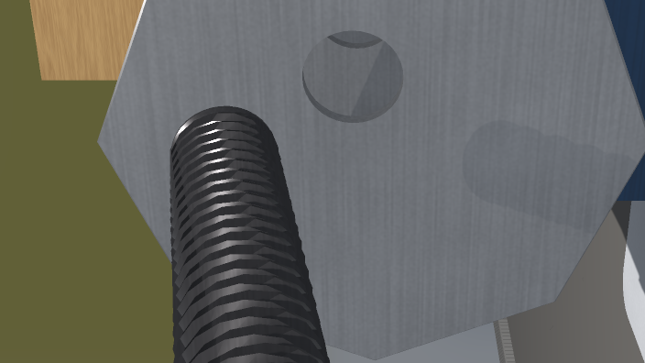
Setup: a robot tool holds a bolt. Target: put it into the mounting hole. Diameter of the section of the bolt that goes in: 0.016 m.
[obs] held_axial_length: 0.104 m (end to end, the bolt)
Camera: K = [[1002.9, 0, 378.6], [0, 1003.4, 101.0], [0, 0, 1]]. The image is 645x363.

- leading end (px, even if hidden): (223, 152)
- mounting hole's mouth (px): (352, 77)
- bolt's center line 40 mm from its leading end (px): (245, 313)
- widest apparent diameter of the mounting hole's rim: 101 px
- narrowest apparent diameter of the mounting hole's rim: 92 px
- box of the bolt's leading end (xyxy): [174, 107, 272, 195]
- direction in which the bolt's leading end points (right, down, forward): [-0.20, -0.41, 0.89]
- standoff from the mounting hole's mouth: 28.2 mm
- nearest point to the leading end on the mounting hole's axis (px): (348, 157)
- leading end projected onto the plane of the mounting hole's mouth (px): (246, 73)
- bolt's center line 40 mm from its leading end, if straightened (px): (173, 325)
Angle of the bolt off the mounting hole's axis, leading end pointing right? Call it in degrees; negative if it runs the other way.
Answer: -11
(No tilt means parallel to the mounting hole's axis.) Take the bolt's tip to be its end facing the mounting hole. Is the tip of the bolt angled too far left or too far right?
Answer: Too far left
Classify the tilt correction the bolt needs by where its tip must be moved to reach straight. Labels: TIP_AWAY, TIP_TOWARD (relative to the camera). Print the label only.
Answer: TIP_TOWARD
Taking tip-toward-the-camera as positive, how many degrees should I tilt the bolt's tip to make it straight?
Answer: 4 degrees
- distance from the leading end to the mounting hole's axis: 18.4 mm
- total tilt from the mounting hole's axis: 11°
